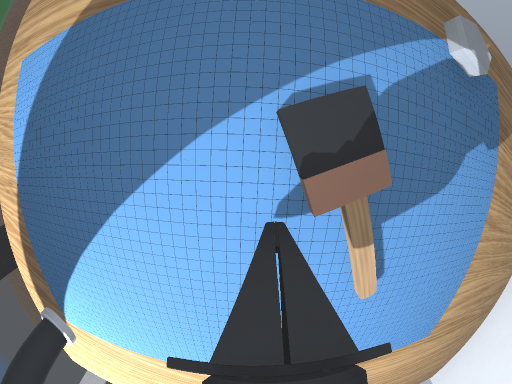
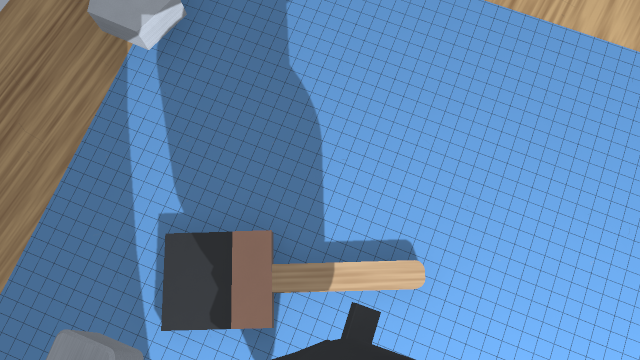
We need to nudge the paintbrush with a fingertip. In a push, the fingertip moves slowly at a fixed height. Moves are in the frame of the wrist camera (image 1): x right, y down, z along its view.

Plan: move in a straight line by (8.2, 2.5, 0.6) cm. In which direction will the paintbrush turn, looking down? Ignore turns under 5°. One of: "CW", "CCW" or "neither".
CCW
